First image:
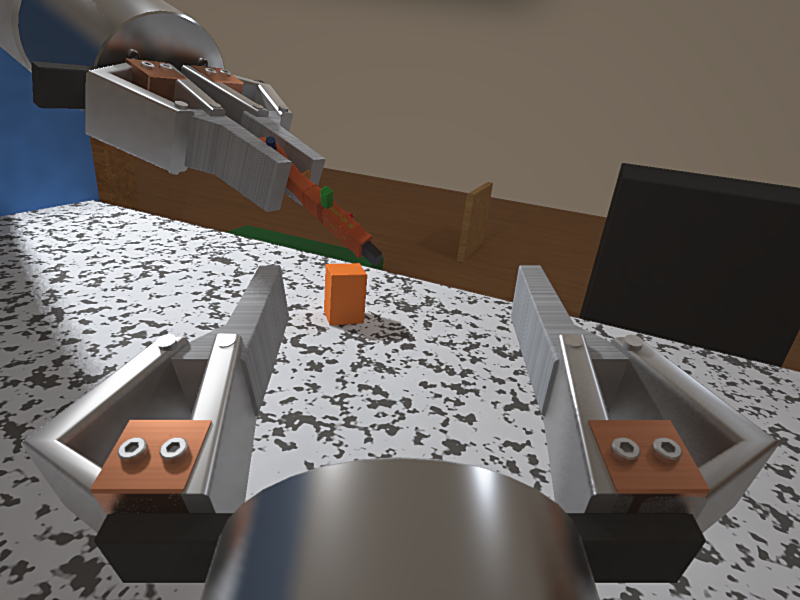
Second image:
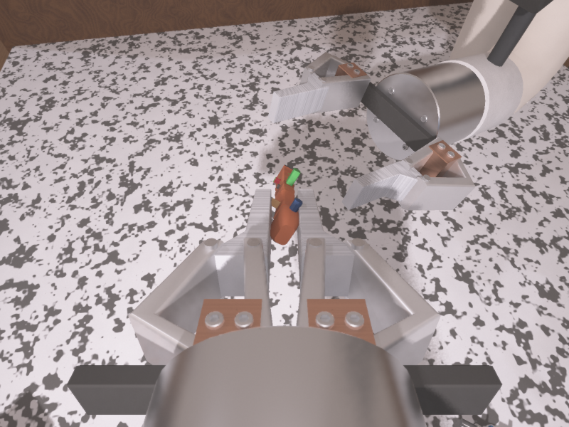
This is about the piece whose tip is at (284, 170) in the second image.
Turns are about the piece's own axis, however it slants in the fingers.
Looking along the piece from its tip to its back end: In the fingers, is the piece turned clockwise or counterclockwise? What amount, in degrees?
30° counterclockwise
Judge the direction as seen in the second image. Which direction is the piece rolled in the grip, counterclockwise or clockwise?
Clockwise
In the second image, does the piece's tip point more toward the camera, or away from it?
Away
